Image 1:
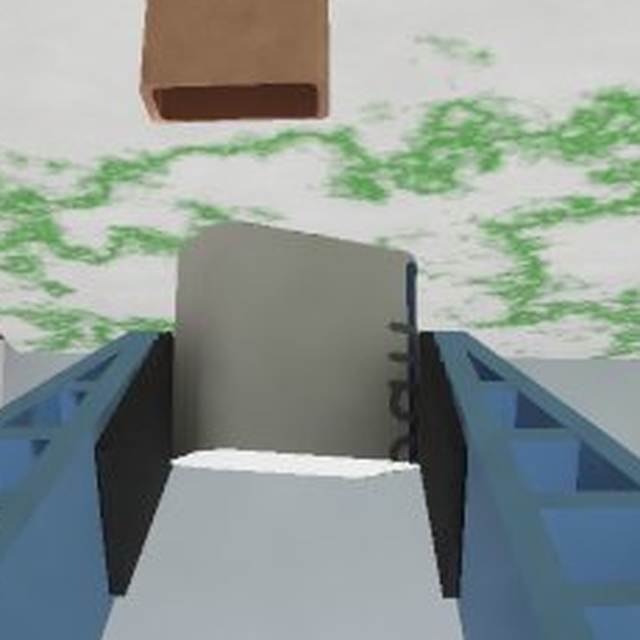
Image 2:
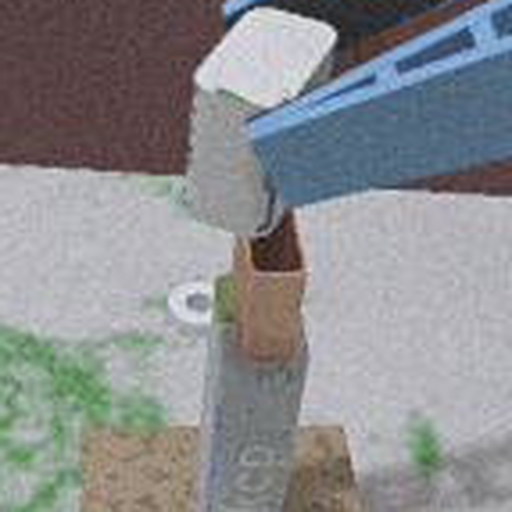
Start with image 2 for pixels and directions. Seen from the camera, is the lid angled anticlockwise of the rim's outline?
No
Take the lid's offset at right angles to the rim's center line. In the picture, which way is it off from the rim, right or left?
left
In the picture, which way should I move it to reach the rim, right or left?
right
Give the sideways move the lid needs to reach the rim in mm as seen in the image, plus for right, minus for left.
+5.7 mm
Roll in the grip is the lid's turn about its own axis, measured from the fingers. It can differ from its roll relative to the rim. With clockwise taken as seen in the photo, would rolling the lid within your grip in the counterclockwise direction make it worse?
No
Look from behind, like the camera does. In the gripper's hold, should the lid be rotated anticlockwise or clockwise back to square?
It should be rotated anticlockwise by 28 degrees.
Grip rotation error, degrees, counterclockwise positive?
-28°
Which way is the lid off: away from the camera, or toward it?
toward
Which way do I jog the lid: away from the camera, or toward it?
away
